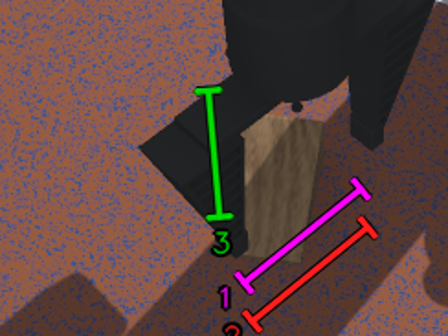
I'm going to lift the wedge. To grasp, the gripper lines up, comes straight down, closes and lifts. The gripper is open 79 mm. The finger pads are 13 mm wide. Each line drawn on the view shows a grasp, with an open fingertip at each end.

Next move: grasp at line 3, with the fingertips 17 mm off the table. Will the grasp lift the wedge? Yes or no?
No
